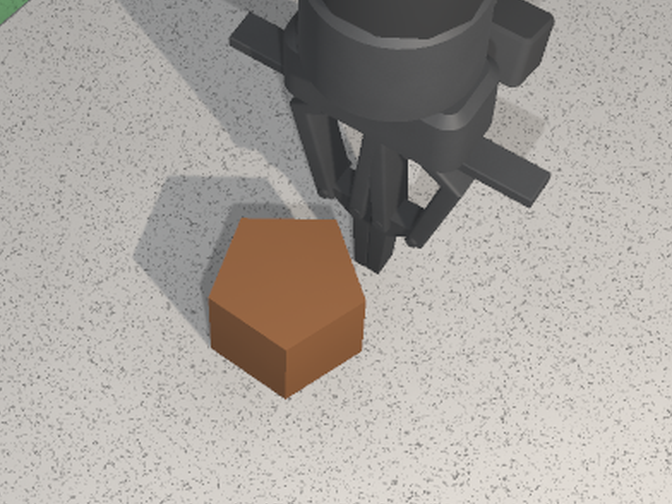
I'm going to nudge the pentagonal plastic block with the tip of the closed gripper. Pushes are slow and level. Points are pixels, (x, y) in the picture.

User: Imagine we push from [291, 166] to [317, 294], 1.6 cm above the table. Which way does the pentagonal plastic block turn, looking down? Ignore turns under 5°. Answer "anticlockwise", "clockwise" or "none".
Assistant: clockwise

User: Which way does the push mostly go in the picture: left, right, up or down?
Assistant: down
